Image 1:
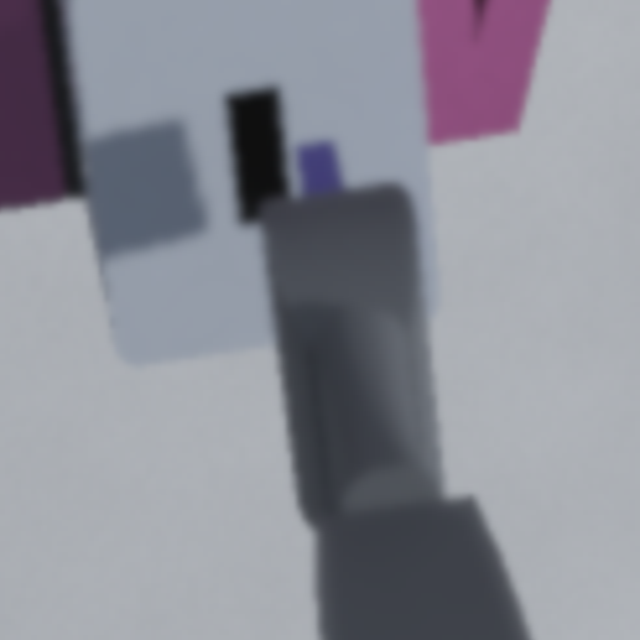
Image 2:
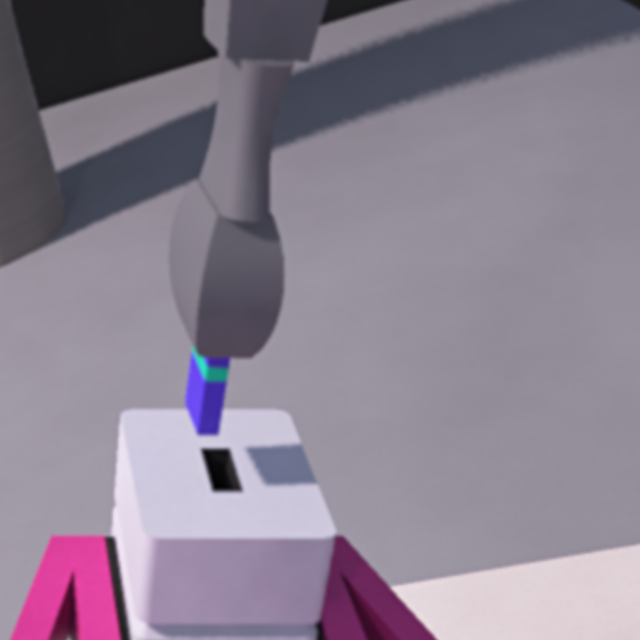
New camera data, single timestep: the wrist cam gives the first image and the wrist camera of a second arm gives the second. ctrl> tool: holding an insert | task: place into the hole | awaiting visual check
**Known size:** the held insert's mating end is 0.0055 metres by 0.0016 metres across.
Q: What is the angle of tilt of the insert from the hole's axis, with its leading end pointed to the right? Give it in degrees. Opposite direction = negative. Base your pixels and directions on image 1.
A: 3
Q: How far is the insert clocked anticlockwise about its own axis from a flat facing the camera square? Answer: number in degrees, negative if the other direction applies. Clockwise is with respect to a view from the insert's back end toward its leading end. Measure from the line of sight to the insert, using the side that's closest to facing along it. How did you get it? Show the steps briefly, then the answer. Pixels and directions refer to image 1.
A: Across its leading end, its midline runs from [301, 200] to [340, 194]
Square to the camera, that would run from [301, 201] to [340, 192]
So it's rolled about 4° clockwise
Answer: -4
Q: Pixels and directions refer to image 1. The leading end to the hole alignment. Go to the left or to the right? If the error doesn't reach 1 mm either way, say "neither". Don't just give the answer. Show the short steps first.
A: Leading end at [320, 197], hole at [259, 156]
Gap along the axis ≈ 4.4 mm
Pushed straight in, it lands at [306, 153]
Its miss has a component of 45.5 px to the right
Scale that way ≈ 24.09 px/mm
Offset = 45.5 / 24.09 = 1.9 mm
Answer: left
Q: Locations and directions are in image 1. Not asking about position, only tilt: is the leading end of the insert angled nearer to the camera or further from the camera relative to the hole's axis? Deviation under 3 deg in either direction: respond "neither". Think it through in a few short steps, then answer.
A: If it were straight, the insert would be seen about 26° from end-on
It's seen about 30° from end-on
Its back end leans 30 - 26 = 4° further from the camera, so its leading end points nearer to the camera
Answer: nearer
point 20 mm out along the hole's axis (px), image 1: [327, 375]
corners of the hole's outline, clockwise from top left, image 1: [223, 93], [280, 84], [294, 219], [238, 227]
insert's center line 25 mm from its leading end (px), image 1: [393, 545]
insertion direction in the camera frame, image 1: [-0.02, -0.49, 0.87]
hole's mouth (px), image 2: [221, 469]
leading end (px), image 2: [201, 420]
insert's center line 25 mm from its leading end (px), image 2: [248, 91]
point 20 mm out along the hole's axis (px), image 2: [250, 231]
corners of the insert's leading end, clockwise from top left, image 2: [184, 403], [205, 404], [218, 437], [197, 436]
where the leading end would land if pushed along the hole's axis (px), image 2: [195, 467]
